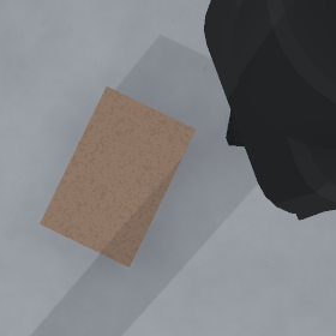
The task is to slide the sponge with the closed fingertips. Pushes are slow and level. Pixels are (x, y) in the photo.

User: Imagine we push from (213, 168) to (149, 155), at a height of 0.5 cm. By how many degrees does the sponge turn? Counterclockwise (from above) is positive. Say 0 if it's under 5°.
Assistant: 22

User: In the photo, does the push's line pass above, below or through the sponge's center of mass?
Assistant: Above it

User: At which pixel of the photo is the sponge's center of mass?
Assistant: (118, 179)
